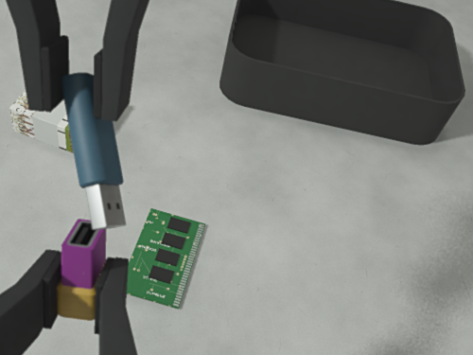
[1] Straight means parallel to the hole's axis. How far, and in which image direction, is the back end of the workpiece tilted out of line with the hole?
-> 10.6° to the left
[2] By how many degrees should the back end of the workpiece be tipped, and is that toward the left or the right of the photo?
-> 10.6°, toward the right.
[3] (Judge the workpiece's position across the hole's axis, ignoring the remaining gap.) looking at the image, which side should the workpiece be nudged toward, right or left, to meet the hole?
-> left
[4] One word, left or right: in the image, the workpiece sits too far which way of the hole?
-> right
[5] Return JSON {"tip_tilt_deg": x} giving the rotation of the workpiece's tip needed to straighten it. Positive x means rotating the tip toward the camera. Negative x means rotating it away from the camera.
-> {"tip_tilt_deg": -32.6}
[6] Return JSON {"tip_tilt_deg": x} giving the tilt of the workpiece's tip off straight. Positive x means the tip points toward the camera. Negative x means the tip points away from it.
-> {"tip_tilt_deg": 32.6}
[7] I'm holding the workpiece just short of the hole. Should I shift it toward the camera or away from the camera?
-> I should shift it away from the camera.
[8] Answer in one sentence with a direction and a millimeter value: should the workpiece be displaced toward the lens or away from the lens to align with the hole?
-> It should be displaced 2.1 mm away from the lens.
